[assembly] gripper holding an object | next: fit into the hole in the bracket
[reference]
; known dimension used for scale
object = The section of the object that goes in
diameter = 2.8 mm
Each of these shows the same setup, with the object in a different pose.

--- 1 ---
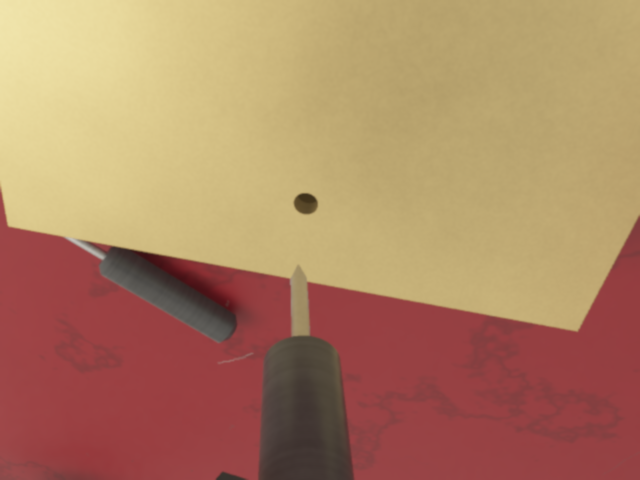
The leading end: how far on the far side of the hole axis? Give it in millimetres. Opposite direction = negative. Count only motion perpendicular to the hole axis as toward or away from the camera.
1.2

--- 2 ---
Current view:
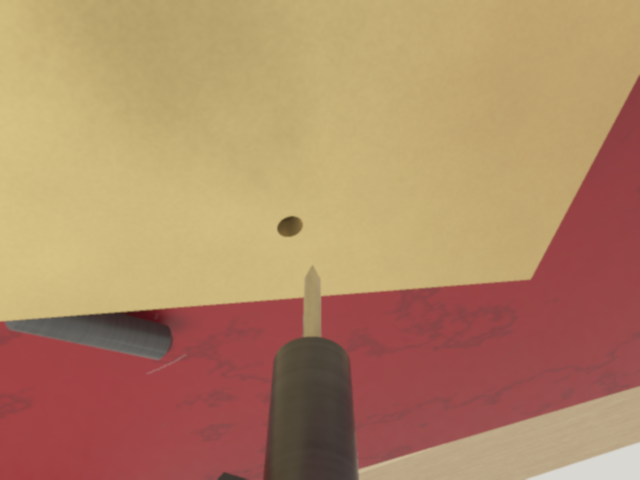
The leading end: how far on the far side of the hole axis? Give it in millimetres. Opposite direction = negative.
0.6

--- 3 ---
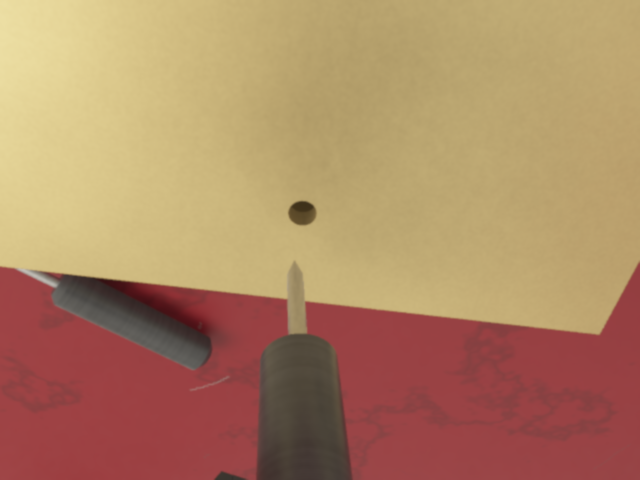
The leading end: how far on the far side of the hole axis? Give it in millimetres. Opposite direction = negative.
6.6

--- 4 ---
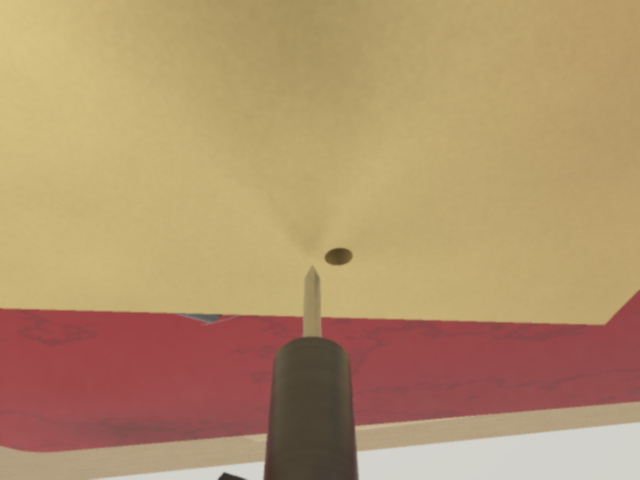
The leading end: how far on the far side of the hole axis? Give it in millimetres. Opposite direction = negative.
0.1

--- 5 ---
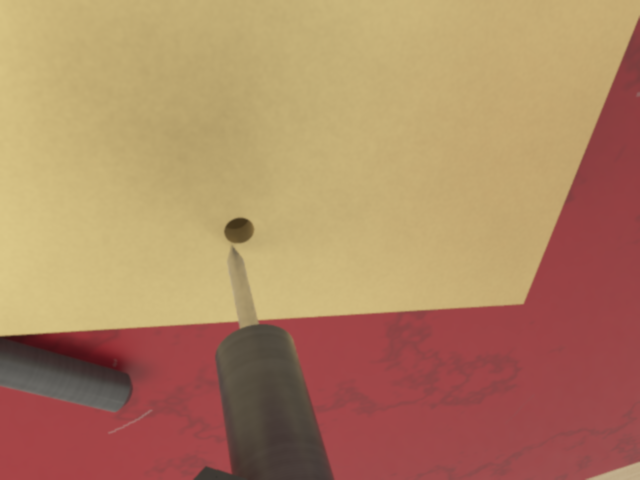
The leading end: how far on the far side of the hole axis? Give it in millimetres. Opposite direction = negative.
2.5

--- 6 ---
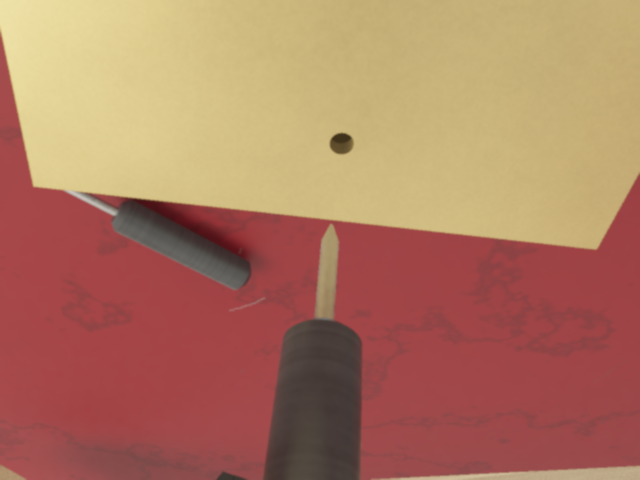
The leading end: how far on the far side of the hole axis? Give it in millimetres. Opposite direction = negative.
-0.6

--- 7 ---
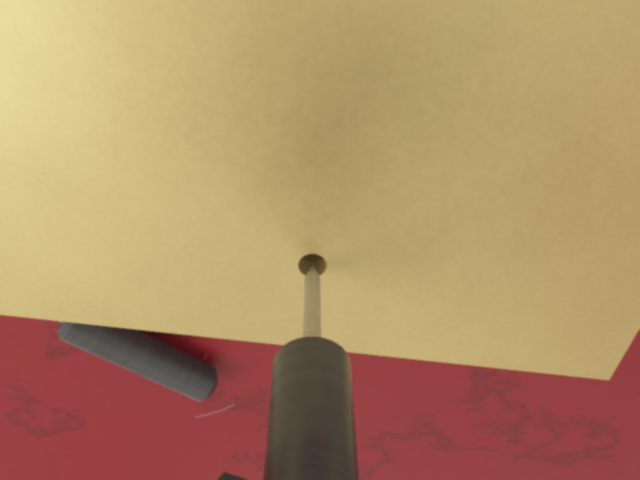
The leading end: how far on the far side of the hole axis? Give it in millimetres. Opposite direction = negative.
0.0

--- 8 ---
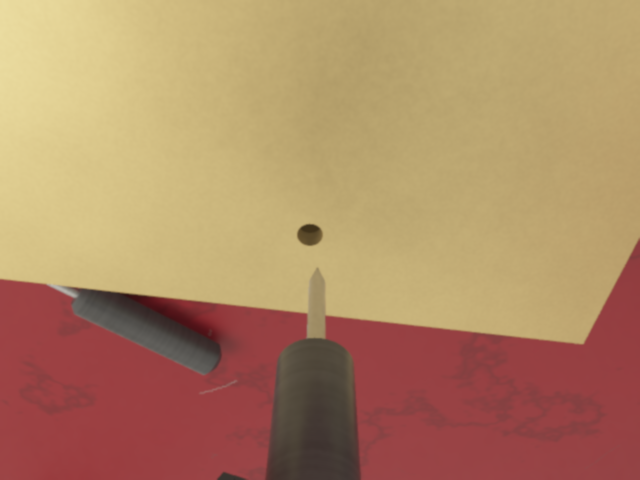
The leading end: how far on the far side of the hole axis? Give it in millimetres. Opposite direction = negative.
-0.2
